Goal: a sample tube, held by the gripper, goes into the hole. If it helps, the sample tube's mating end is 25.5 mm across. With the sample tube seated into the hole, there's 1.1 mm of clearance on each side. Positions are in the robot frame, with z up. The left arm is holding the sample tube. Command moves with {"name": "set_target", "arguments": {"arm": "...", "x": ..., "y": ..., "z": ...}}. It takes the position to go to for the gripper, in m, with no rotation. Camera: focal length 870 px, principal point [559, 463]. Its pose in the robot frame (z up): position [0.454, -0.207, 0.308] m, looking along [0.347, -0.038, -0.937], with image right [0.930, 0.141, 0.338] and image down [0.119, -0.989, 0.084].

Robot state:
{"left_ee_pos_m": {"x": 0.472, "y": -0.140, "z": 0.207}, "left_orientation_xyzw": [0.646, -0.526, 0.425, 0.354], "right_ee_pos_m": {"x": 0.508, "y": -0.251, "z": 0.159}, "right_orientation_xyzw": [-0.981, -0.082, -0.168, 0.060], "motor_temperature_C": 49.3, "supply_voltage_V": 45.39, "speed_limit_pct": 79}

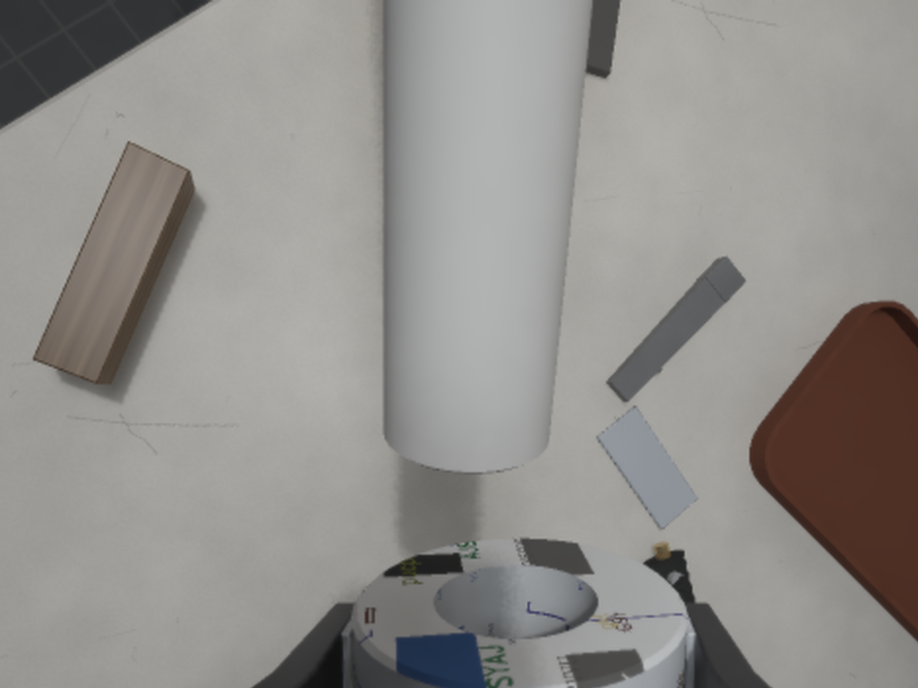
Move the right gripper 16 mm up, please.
{"name": "set_target", "arguments": {"arm": "right", "x": 0.508, "y": -0.251, "z": 0.175}}
